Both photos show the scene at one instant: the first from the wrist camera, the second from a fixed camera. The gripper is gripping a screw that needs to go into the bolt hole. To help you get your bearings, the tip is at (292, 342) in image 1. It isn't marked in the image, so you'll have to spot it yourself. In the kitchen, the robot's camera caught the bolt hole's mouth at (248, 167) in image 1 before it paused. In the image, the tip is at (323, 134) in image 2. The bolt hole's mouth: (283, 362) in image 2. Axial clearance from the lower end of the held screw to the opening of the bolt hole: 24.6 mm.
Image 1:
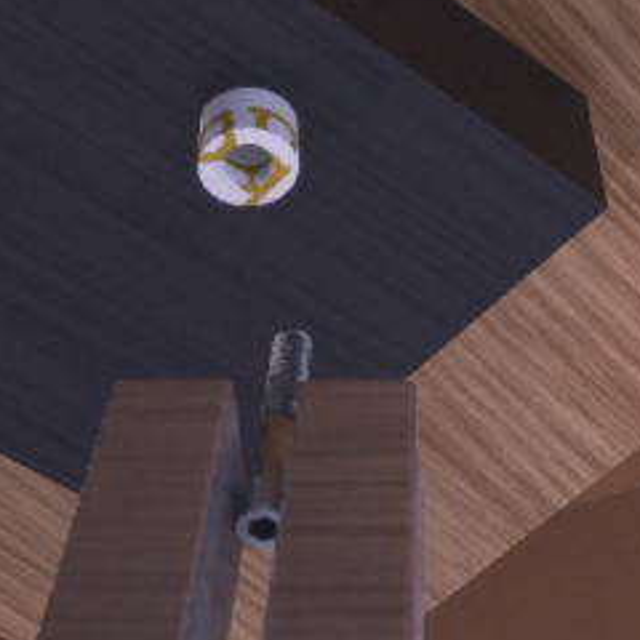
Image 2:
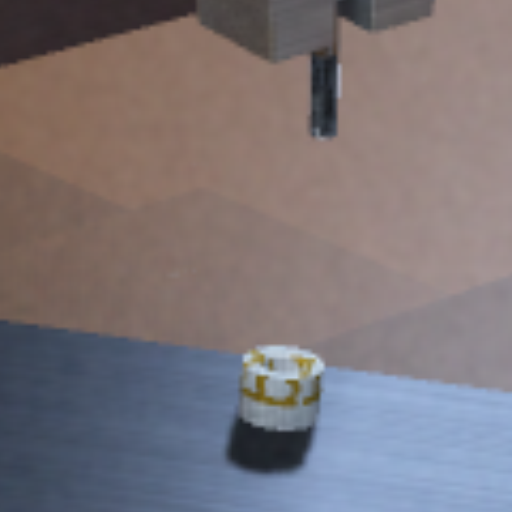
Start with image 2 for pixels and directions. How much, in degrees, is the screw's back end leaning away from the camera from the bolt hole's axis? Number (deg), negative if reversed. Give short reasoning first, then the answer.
If it were straight, the screw would be seen about 69° from end-on
It's seen about 65° from end-on
Its back end leans 69 - 65 = 4° toward the camera, so its tip points away from the camera
Answer: -4

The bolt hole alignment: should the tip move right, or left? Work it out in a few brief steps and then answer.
Tip at (323, 134), bolt hole at (283, 362)
Gap along the axis ≈ 24.6 mm
Pushed straight in, it lands at (300, 349)
Its miss has a component of 15.4 px right
Scale that way ≈ 9.41 px/mm
Offset = 15.4 / 9.41 = 1.6 mm
Answer: left

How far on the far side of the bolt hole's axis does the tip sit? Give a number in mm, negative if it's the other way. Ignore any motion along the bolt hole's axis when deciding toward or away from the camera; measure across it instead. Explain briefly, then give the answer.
Image 2: tip at (323, 134), bolt hole at (283, 362)
Image 1: tip at (292, 342), bolt hole at (248, 167)
Let g be the gap along the axis, d the offset away from image 2's camera, and s the offset to the right in image 2
s ≈ 1.6 mm
In image 2 it looks 24.1 mm out along the axis: 0.92 g + 0.4 d = 24.1
In image 1 it looks 13.5 mm out along the axis: 0.62 g - 0.65 d + 0.43 s = 13.5
Solving: g = 24.6 mm, d = 3.7 mm
Answer: 3.7

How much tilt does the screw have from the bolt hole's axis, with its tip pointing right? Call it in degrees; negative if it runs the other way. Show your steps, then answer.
Tip at (323, 134)
10 mm back along its center line: (324, 47)
If it were straight, that would be at (333, 45)
The difference has a component of 8.9 px left
At about 9.51 px/mm, that's 8.9 / 9.51 = 0.9 mm
Its back end leans asin(0.9 / 10) = 5° that way, so its tip points right
Answer: 5

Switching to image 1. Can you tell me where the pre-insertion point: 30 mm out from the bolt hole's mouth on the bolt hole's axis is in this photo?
(246, 414)

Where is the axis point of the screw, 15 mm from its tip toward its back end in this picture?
(271, 486)

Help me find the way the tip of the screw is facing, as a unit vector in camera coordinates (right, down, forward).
[0.00, -0.60, 0.80]

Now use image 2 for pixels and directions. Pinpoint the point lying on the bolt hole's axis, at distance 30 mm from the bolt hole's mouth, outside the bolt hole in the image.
(312, 97)

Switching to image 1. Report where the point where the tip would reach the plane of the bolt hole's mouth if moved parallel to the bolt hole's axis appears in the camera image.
(289, 146)

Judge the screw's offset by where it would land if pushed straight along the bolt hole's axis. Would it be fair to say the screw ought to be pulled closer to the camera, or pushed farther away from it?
pushed

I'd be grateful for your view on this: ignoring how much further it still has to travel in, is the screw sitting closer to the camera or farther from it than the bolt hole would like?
closer
